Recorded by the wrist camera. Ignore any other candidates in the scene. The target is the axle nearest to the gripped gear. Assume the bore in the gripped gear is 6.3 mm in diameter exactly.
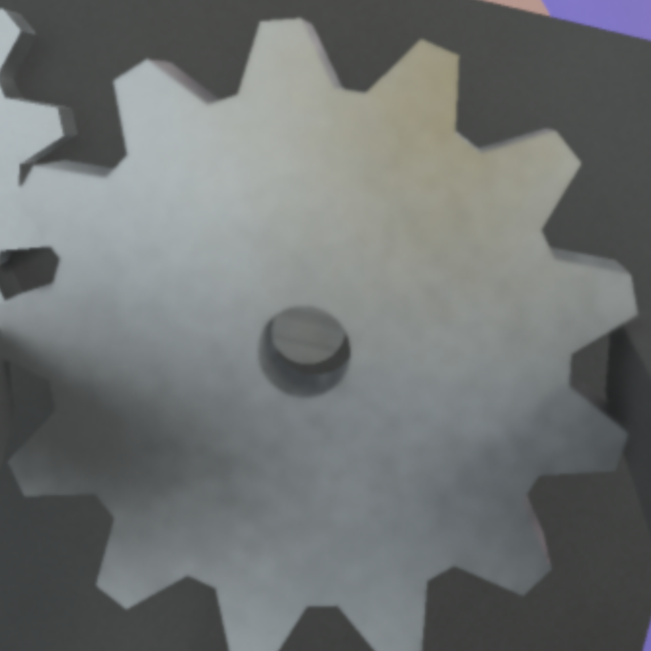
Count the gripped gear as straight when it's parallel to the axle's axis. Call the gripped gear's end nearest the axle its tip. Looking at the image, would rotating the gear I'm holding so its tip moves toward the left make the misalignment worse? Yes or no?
No

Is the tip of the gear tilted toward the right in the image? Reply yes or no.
yes
